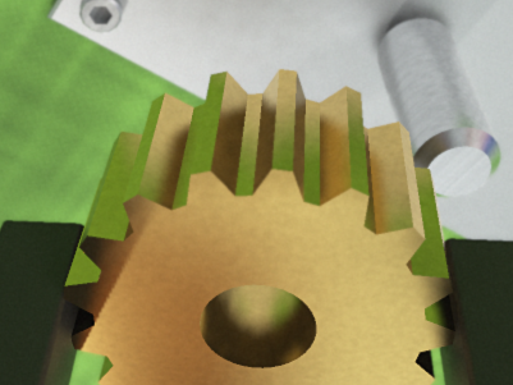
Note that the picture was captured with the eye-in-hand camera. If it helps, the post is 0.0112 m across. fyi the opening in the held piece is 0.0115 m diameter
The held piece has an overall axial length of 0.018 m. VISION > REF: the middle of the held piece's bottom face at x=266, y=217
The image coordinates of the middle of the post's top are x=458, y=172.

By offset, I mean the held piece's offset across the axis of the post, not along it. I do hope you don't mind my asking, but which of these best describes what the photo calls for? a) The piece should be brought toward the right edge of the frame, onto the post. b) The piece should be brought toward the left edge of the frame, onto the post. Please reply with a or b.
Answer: a
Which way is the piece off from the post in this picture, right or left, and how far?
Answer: Left, 23.1 mm
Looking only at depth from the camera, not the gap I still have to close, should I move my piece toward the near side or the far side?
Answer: Toward the far side.
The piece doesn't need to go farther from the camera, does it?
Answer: Yes, it does.
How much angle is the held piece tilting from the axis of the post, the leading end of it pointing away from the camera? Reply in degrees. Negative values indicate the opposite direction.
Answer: 6
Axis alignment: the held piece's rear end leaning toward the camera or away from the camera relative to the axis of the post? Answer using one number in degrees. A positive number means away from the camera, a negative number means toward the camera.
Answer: -6
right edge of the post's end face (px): x=490, y=164
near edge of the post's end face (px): x=455, y=147
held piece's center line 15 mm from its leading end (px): x=259, y=310
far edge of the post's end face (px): x=461, y=195
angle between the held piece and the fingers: 5 deg
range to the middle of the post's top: 11.0 cm
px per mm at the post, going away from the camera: 6.0
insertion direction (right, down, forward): [-0.06, -0.67, 0.74]
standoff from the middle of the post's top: 7.7 mm
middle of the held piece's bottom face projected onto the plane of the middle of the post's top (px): x=261, y=173
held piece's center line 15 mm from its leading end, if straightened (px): x=276, y=318
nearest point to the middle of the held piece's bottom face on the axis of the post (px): x=473, y=215
